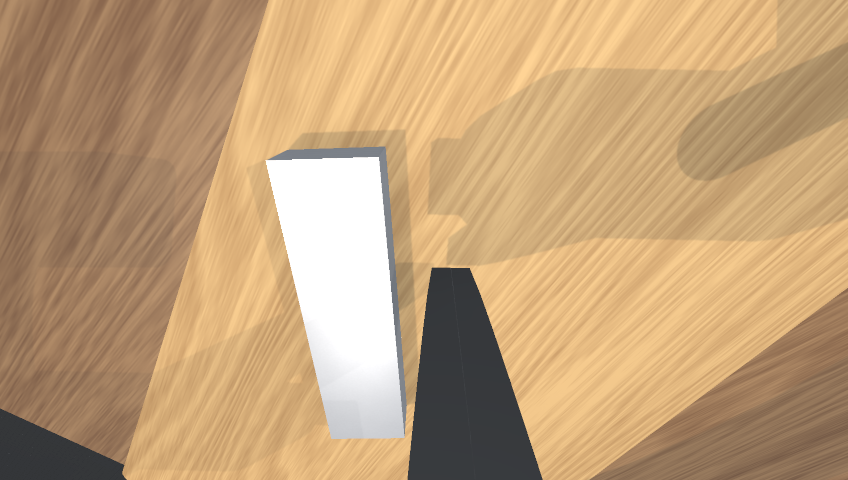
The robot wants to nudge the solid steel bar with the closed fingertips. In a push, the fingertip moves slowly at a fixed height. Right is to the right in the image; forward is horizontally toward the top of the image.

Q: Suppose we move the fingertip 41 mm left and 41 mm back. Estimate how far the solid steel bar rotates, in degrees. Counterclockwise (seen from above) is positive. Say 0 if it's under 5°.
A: -11

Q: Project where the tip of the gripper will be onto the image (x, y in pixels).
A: [355, 355]

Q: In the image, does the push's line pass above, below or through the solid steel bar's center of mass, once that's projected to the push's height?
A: Below it

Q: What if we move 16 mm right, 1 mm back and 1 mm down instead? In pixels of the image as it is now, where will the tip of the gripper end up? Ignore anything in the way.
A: [488, 278]

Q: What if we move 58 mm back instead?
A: [445, 384]
